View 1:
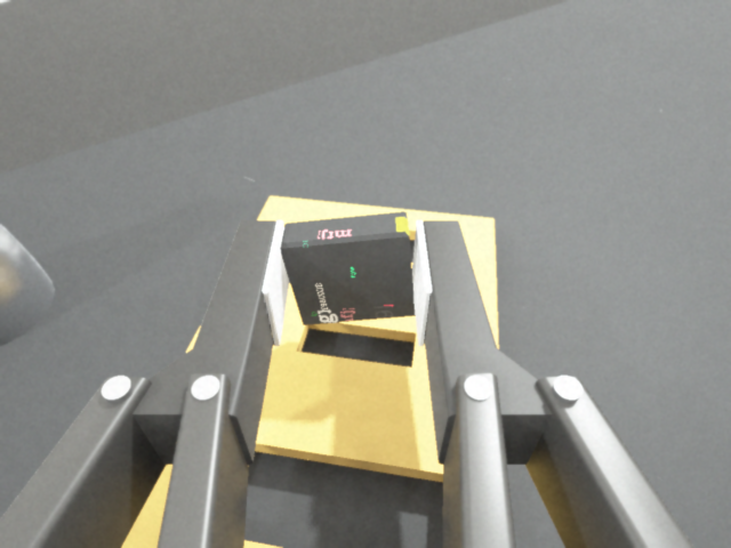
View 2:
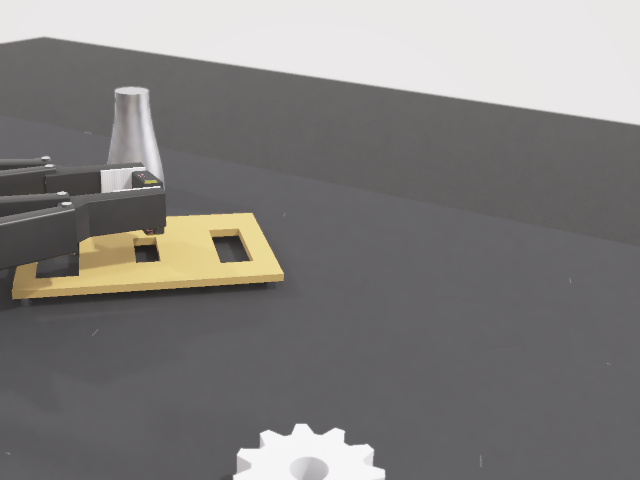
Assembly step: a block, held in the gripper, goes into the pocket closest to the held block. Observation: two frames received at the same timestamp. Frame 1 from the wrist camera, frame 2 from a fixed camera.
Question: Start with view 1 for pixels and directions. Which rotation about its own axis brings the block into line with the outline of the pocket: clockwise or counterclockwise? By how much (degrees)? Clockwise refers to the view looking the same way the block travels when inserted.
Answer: clockwise, 10 degrees

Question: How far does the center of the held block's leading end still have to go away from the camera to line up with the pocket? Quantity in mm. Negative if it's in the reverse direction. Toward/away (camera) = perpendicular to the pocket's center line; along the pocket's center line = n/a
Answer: -1.4

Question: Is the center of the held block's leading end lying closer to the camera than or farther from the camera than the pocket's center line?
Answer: farther

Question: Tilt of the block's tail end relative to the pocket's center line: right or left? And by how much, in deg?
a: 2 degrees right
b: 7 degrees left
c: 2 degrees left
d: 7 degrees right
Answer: b

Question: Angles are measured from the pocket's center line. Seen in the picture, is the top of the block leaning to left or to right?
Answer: left

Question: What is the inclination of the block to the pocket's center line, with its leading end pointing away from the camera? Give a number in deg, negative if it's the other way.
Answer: -2

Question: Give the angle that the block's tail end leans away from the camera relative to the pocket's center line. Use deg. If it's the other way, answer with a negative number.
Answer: +2

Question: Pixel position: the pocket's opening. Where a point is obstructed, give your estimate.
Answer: (357, 342)

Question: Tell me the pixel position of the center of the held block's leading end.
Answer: (359, 309)

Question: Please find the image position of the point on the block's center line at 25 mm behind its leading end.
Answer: (346, 240)

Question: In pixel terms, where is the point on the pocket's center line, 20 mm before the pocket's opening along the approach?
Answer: (356, 295)

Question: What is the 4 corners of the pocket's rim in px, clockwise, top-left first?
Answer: (307, 318), (416, 332), (412, 367), (296, 351)

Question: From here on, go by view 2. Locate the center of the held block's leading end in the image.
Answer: (148, 228)

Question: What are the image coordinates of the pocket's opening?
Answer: (146, 249)

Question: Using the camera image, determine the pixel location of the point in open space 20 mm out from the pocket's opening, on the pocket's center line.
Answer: (145, 215)

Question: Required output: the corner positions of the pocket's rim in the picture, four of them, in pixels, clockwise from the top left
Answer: (132, 238), (155, 237), (160, 261), (136, 262)

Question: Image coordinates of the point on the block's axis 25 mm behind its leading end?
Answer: (146, 183)

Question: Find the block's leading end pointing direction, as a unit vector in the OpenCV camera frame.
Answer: [-0.02, 0.96, 0.27]

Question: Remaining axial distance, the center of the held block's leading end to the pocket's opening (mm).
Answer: 12.6 mm

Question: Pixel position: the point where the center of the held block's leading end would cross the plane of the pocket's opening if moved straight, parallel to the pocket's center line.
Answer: (149, 249)

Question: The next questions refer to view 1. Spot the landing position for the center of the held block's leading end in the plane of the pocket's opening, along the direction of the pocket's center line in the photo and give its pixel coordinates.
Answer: (359, 338)
